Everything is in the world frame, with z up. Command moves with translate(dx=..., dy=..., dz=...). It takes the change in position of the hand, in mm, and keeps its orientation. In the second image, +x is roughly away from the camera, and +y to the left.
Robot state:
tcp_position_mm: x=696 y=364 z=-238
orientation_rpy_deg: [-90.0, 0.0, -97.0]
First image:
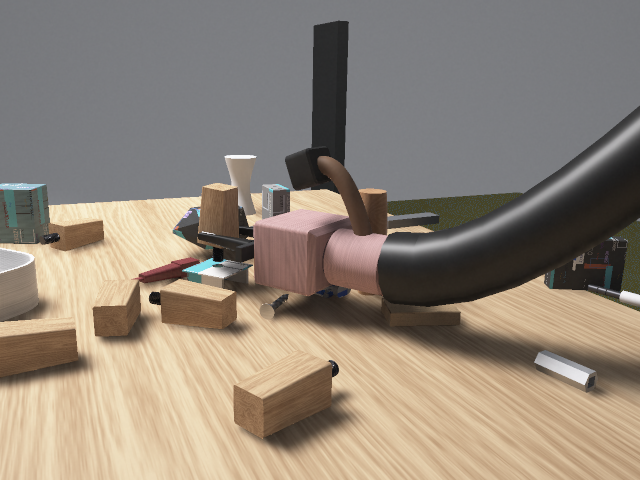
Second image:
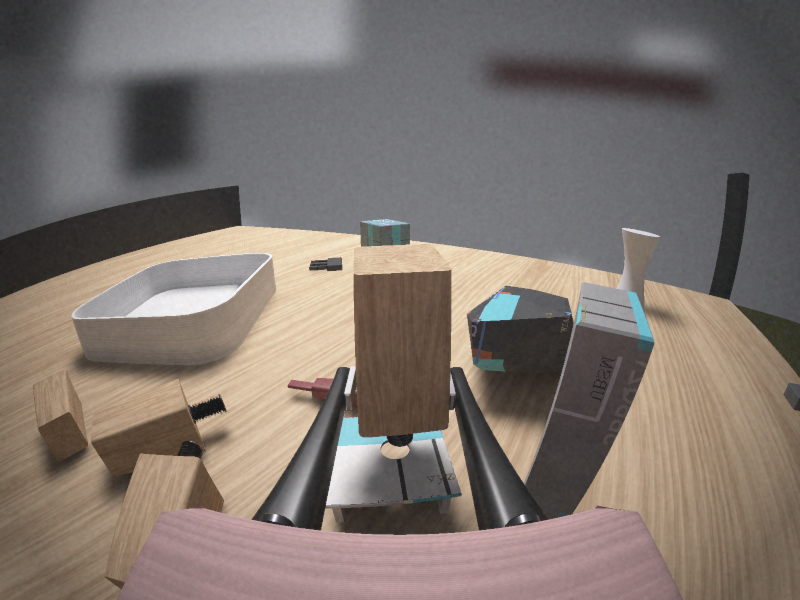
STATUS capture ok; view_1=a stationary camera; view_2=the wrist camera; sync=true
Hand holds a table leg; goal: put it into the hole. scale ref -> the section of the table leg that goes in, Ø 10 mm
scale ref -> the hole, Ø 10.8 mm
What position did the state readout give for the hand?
x=696 y=364 z=-238
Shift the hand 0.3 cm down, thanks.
translate(dx=0, dy=0, dz=-3)
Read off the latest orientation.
[-90.0, 0.0, -97.0]
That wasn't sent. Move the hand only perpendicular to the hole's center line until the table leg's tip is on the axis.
translate(dx=-2, dy=2, dz=0)
